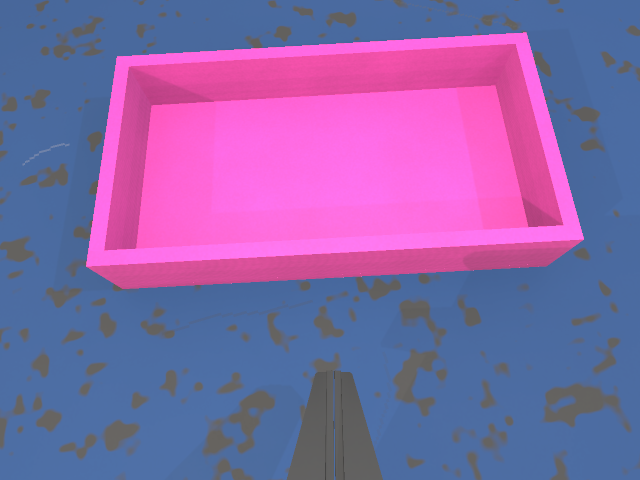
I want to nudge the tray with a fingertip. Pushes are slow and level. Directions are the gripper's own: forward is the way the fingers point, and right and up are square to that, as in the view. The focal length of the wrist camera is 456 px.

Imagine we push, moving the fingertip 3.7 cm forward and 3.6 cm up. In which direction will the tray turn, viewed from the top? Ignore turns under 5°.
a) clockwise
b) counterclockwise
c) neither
c
